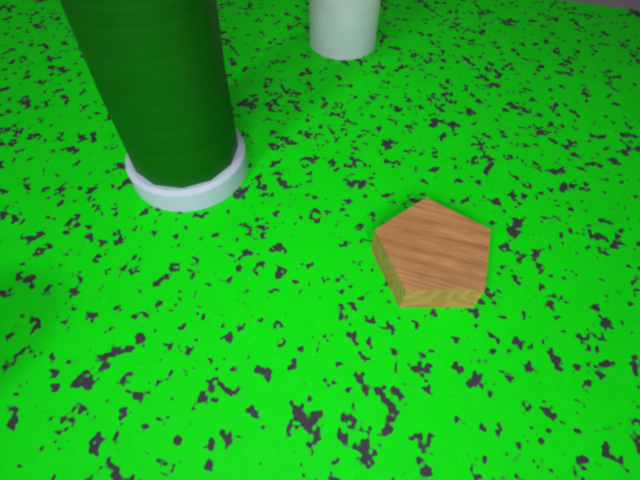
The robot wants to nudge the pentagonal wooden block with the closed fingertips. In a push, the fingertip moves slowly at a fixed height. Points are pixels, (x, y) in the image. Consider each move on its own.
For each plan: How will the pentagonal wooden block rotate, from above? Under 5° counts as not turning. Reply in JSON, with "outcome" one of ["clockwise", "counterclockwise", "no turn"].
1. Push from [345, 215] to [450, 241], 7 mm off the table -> {"outcome": "clockwise"}
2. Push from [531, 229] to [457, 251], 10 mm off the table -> {"outcome": "no turn"}
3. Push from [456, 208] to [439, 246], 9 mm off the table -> {"outcome": "no turn"}
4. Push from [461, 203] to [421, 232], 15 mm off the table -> {"outcome": "counterclockwise"}
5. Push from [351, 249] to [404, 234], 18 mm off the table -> {"outcome": "clockwise"}
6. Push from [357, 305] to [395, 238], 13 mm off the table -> {"outcome": "clockwise"}
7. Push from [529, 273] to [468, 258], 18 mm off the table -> {"outcome": "no turn"}
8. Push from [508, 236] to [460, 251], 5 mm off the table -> {"outcome": "no turn"}
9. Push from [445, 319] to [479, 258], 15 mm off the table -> {"outcome": "counterclockwise"}
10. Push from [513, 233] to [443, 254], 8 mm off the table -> {"outcome": "no turn"}
